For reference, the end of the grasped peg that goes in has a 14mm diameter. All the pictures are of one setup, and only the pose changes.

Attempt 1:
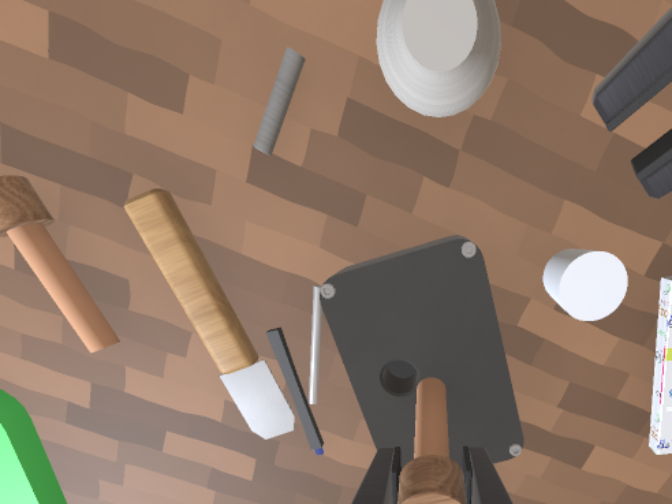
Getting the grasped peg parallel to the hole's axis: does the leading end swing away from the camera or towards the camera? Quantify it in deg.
away, 12°
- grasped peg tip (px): (431, 389)

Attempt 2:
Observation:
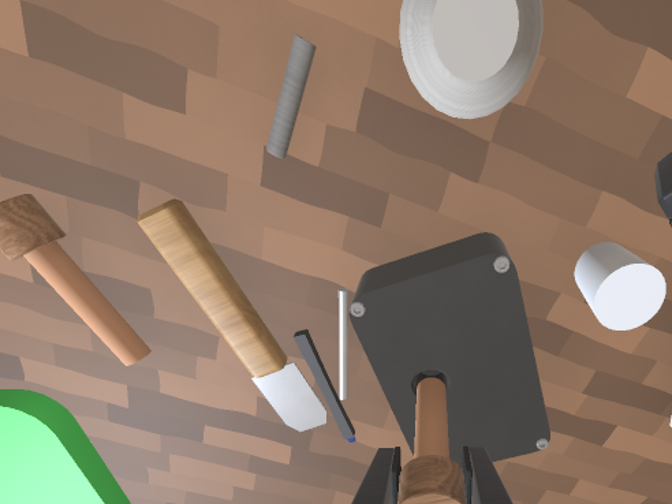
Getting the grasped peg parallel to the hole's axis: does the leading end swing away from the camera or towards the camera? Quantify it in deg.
0°
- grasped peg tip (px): (431, 389)

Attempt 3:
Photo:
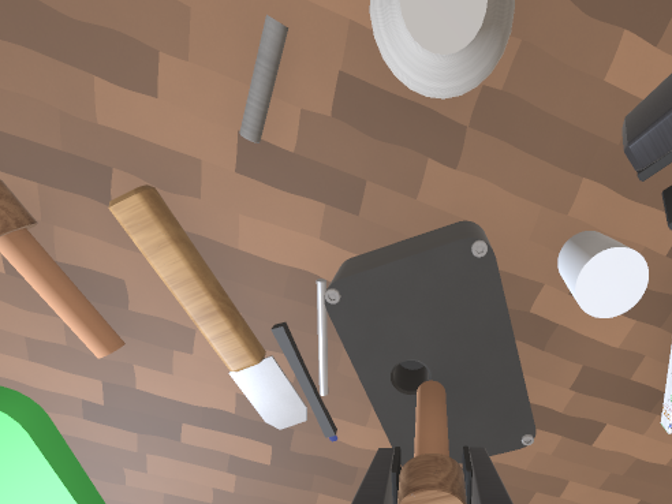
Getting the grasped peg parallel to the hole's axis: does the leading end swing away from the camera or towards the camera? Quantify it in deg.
0°
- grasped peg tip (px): (431, 393)

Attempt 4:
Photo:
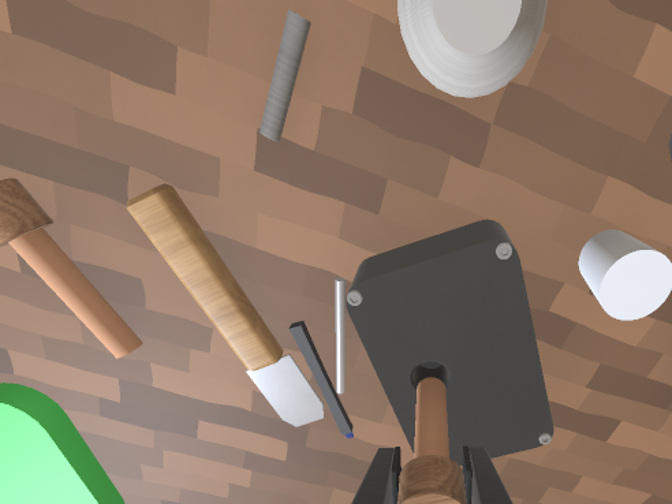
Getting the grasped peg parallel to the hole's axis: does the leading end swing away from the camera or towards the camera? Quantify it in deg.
0°
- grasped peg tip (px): (431, 389)

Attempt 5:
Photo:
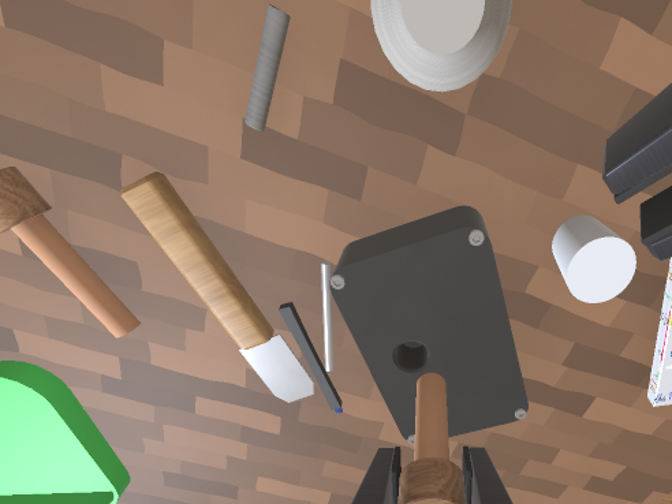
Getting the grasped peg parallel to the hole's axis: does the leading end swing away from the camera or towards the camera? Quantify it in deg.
0°
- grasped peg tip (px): (431, 384)

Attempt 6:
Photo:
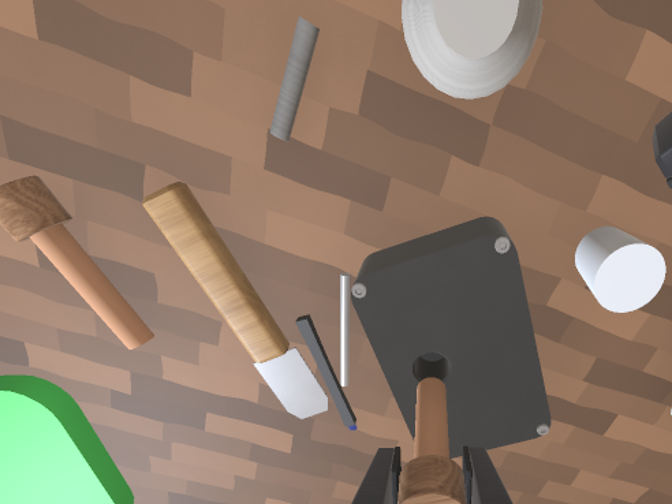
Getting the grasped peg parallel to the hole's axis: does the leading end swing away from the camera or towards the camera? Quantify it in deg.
away, 1°
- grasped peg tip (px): (431, 389)

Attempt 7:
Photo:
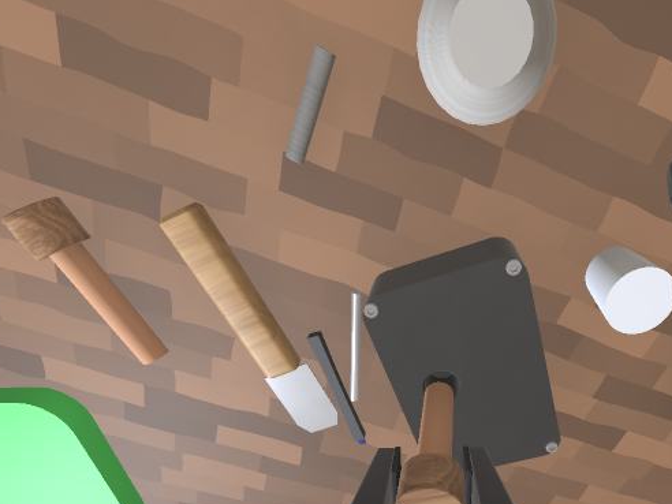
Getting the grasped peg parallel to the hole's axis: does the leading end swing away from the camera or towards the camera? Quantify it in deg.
towards, 2°
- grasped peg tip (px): (439, 394)

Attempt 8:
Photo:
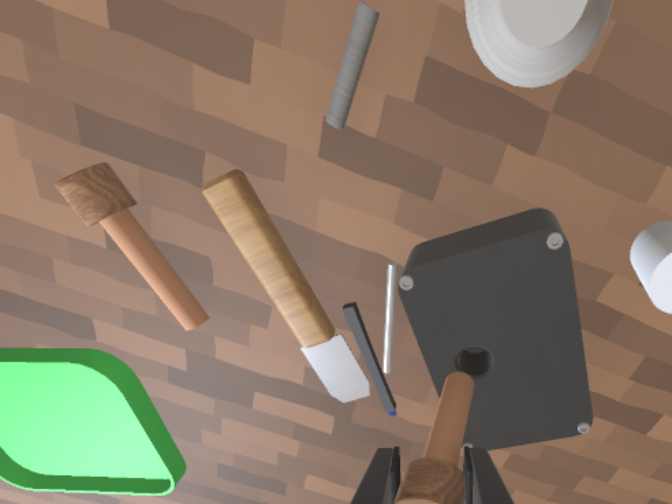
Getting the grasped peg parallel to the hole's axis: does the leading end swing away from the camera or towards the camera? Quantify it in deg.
away, 2°
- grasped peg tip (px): (459, 383)
